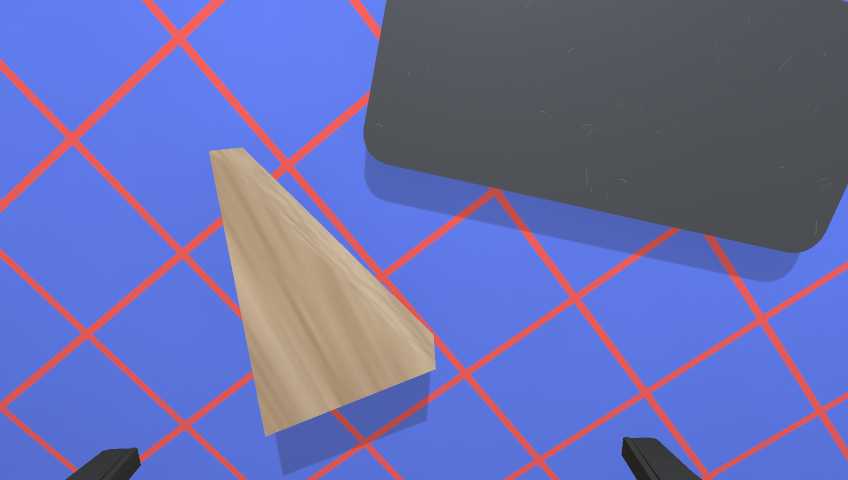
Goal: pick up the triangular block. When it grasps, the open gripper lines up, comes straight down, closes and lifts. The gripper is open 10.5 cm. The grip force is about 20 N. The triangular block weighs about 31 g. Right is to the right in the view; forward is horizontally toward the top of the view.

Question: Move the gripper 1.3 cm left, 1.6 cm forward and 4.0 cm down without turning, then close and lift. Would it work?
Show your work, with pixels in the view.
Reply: Open fingertips: (173, 312) and (524, 305)
Their height above the table: 1.7 cm
Way in: clear.
The fingers overlap it by 0.5 cm from their tips.
Width at the pads: 4.0 cm
Once gripped, the pads press on it about 20° from head-on.
Weight: about 31 g
Center of mass: (315, 312), 0.4 cm horizontally from the middle of where it's gripped
The pads can hold that.
Answer: Yes.

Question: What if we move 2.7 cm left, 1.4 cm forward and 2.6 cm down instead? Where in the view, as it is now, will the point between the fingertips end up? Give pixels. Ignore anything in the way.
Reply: (285, 338)

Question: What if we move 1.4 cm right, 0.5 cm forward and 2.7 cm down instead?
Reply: (439, 365)

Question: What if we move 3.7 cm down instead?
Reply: (392, 362)

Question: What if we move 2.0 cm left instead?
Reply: (288, 450)

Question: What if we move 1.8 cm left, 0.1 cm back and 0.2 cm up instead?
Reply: (295, 461)

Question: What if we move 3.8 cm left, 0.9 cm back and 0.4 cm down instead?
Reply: (218, 471)
